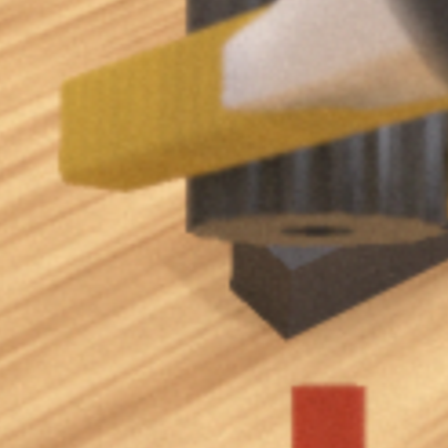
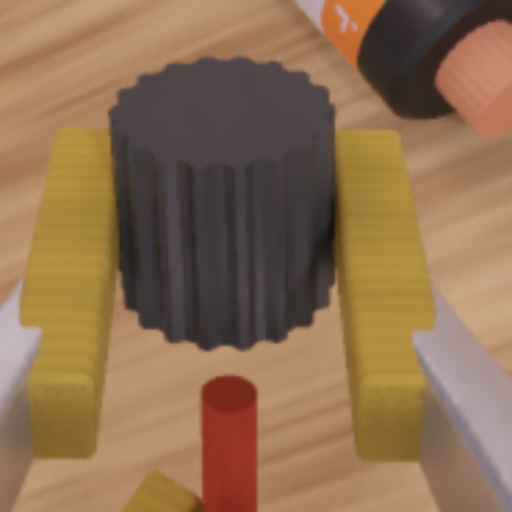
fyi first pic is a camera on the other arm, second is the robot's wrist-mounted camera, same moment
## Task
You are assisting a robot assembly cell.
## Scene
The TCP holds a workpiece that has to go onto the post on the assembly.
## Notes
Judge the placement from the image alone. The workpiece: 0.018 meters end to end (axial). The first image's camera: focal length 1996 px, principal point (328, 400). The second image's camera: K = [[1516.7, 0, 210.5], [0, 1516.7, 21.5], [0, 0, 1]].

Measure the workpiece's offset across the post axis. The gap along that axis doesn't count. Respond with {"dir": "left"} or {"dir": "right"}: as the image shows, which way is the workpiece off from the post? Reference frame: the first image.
{"dir": "left"}
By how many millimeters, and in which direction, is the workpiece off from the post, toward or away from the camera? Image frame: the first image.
1 mm away from the camera
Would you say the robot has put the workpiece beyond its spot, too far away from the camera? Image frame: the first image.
Yes
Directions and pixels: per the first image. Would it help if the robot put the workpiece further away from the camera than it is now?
No
